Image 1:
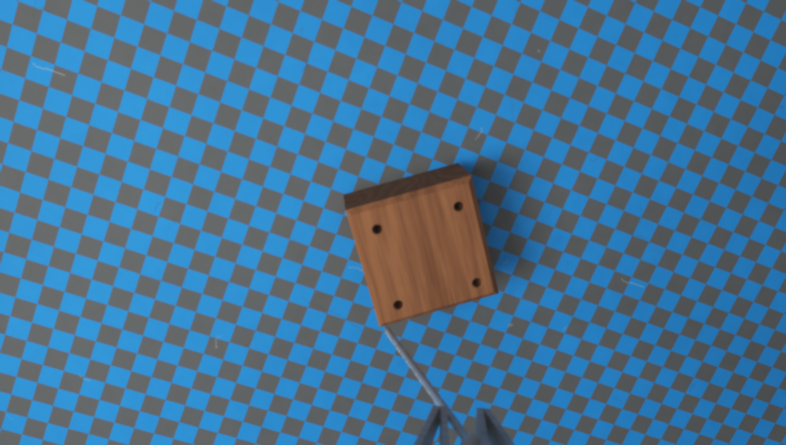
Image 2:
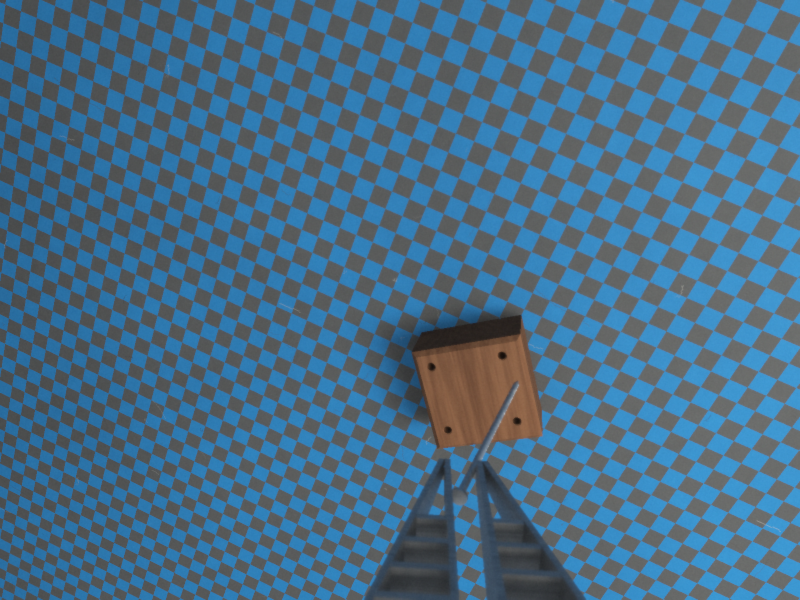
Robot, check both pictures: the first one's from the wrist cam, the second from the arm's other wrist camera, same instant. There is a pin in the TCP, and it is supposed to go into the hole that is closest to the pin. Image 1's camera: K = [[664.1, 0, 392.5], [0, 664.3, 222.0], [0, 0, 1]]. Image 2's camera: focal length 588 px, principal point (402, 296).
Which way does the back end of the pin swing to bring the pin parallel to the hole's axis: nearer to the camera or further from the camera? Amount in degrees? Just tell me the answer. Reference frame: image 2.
2° nearer
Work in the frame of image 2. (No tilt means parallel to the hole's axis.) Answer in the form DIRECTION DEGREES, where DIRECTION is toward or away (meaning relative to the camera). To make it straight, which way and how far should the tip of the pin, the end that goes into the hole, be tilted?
away 2
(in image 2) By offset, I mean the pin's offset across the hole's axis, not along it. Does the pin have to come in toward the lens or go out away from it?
in
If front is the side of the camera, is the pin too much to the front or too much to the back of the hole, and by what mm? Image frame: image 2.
Too much to the back, 0.8 mm.
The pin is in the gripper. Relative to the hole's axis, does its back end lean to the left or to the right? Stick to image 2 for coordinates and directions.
Left
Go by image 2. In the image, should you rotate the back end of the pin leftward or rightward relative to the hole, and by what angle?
Rightward, 11°
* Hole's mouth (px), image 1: (398, 305)
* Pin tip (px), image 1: (384, 326)
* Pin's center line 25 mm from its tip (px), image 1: (408, 358)
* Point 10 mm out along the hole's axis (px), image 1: (401, 316)
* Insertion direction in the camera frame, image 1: [-0.10, -0.26, 0.96]
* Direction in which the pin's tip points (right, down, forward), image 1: [-0.29, -0.23, 0.93]
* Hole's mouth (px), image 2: (501, 355)
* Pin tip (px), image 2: (517, 381)
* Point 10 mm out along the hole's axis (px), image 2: (500, 365)
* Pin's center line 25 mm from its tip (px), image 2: (501, 412)
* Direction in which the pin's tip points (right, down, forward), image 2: [0.39, -0.29, 0.87]
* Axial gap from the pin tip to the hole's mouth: 20.2 mm
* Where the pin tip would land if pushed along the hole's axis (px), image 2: (518, 359)
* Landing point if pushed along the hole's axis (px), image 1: (379, 303)
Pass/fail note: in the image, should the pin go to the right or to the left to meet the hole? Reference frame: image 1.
To the right
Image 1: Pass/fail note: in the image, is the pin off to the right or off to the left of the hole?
Off to the left
